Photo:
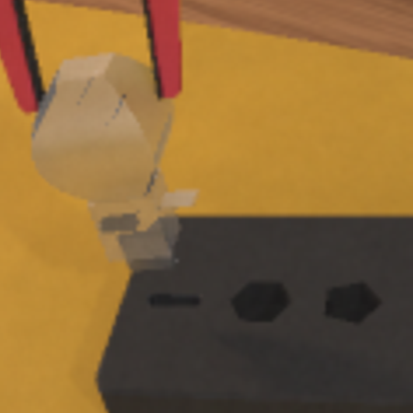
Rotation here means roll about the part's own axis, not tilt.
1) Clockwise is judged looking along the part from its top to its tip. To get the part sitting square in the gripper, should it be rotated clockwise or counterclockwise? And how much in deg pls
Counterclockwise, 10 deg
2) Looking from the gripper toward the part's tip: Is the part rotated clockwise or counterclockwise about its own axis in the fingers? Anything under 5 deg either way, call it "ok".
Clockwise
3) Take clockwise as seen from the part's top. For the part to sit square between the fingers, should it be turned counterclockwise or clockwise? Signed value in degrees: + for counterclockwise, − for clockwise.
10
